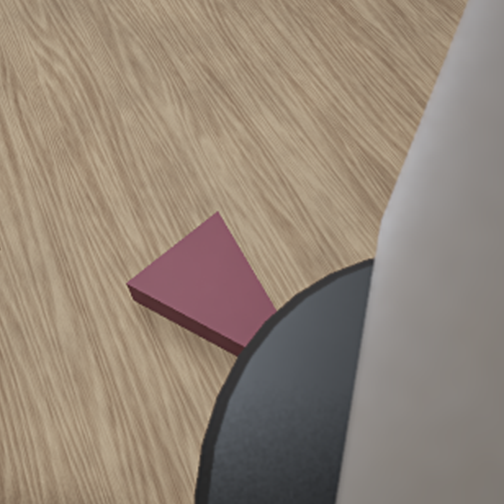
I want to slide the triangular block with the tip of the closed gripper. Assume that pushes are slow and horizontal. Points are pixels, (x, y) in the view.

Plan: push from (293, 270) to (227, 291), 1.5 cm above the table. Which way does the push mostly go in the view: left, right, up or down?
left

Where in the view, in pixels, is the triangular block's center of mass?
(219, 297)

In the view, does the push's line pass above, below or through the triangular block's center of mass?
Through it

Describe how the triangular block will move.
It slides along with almost no turn.
